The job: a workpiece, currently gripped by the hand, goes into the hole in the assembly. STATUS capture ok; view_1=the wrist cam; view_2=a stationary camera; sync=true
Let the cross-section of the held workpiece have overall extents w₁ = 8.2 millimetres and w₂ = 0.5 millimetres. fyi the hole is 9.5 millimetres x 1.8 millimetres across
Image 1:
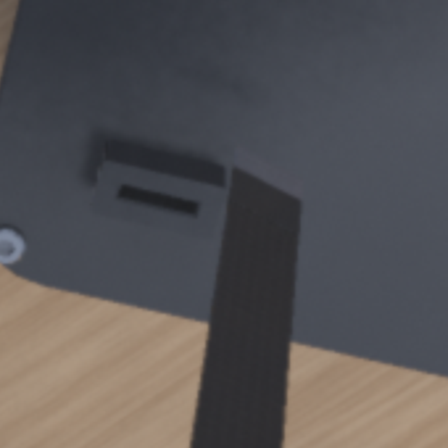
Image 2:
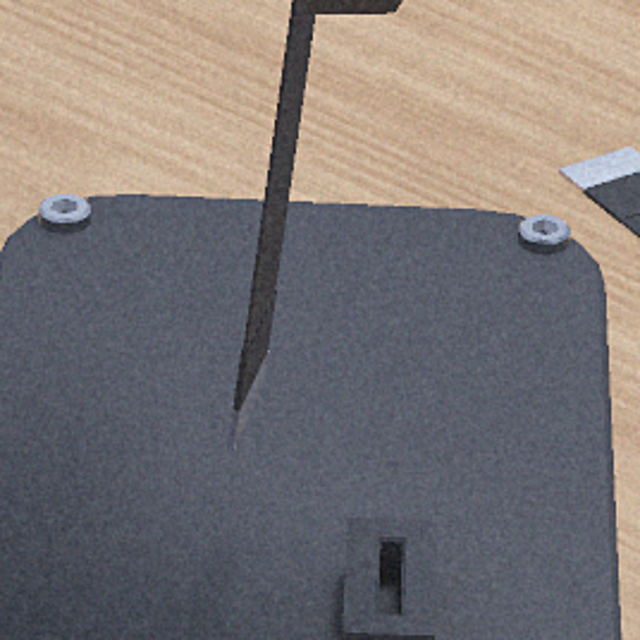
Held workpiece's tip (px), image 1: x=269, y=163
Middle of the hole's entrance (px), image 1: x=158, y=200
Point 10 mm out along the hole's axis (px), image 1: x=154, y=250
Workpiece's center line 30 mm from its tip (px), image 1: x=247, y=358
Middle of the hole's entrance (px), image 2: x=390, y=575
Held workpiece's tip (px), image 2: x=245, y=418
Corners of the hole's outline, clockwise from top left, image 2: x=380, y=538, x=402, y=539, x=401, y=613, x=378, y=612
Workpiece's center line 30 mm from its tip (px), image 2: x=289, y=111
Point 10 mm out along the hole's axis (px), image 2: x=395, y=471
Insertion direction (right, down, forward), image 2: [-0.06, 0.82, 0.56]
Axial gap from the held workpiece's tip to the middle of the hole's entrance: 7 mm
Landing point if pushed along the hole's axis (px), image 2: x=243, y=493
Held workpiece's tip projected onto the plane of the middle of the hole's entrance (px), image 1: x=267, y=130

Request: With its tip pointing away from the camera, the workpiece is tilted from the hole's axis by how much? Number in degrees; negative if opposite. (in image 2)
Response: 5

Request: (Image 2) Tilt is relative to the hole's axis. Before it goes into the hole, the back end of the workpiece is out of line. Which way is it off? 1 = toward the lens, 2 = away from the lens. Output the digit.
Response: 1

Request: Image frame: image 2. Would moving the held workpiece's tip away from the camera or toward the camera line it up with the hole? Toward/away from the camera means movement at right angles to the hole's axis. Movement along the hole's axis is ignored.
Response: Toward

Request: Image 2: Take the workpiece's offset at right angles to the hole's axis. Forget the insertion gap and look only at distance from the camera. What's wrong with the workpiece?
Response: Too far from the camera.

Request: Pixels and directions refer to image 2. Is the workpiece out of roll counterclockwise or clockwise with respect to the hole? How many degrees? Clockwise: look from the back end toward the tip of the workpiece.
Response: Clockwise, 13°

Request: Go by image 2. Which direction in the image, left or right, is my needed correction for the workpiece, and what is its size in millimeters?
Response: Right, 12 mm

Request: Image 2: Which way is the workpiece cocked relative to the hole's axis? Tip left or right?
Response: Left

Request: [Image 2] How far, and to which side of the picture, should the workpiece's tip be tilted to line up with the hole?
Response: 5° to the right

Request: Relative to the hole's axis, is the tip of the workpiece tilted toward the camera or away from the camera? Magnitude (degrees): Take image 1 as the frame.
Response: Toward, 4°

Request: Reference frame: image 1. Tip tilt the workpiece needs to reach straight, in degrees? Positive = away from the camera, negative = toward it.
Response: +4°
